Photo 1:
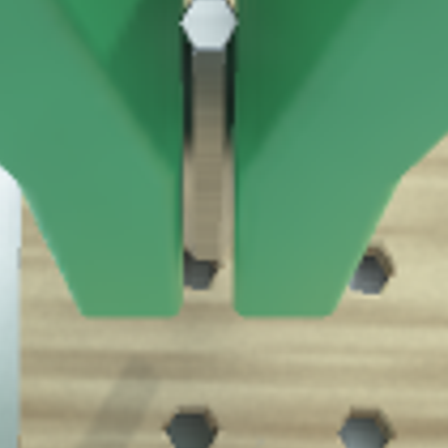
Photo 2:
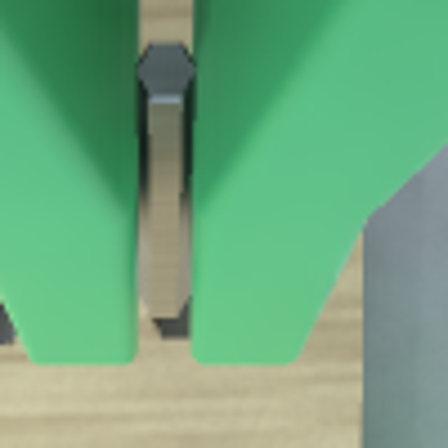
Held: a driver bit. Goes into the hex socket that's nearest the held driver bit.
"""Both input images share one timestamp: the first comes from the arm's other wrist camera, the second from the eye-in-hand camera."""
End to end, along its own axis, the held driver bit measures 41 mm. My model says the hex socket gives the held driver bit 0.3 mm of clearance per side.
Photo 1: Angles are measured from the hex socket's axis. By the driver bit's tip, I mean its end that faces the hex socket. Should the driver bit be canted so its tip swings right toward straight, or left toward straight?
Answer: Left

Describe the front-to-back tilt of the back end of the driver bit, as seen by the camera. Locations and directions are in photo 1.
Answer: Leaning toward the camera
